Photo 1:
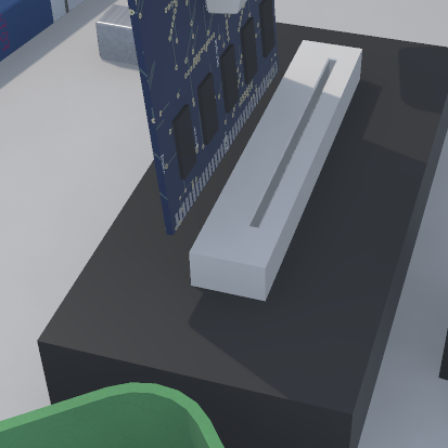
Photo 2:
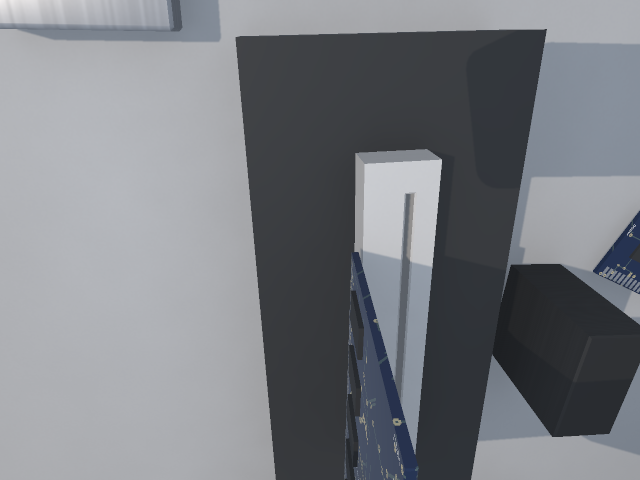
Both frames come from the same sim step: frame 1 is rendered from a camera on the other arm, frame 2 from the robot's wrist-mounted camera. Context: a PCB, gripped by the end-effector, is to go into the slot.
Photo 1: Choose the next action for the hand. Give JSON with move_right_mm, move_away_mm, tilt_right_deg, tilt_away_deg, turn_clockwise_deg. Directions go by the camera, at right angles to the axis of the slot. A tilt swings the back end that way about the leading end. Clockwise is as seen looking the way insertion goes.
{"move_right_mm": 16.9, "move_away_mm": 8.0, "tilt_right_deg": 4, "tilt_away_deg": -3, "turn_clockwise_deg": -2}
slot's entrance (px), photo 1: [297, 133]
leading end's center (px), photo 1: [229, 143]
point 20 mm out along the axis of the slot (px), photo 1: [299, 63]
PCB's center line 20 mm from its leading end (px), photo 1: [221, 70]
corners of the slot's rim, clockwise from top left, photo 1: [328, 60], [335, 61], [259, 222], [250, 221]
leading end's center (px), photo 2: [350, 382]
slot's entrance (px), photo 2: [401, 332]
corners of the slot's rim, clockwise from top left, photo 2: [406, 200], [414, 199], [398, 435], [392, 435]
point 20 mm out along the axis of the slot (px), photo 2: [428, 387]
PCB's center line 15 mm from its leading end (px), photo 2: [356, 425]
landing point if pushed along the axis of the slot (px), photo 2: [348, 376]
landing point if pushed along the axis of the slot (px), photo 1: [229, 151]
